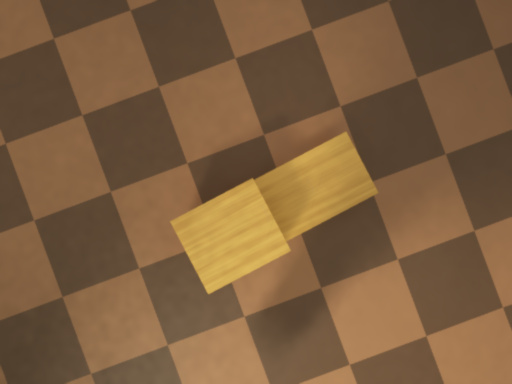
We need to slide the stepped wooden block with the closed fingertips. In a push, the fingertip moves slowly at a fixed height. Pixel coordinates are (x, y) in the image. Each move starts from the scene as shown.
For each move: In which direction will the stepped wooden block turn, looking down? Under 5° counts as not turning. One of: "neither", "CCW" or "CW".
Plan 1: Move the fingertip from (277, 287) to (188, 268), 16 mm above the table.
CW
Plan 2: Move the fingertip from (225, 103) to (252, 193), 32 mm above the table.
neither
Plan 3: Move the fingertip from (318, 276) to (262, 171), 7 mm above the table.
CCW
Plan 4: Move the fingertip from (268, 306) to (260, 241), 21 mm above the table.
neither
